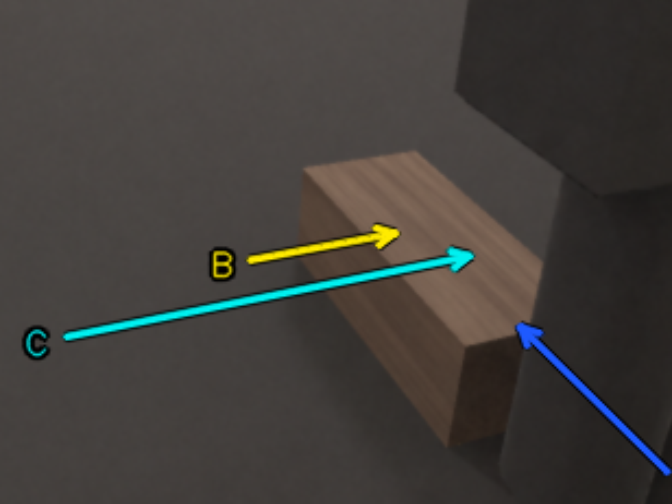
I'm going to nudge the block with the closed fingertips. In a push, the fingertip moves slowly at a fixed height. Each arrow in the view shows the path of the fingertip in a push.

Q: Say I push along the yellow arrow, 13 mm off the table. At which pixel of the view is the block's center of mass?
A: (428, 280)

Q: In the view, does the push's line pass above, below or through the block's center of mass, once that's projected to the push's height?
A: Above it

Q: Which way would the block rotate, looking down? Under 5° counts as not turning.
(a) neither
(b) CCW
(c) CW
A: c
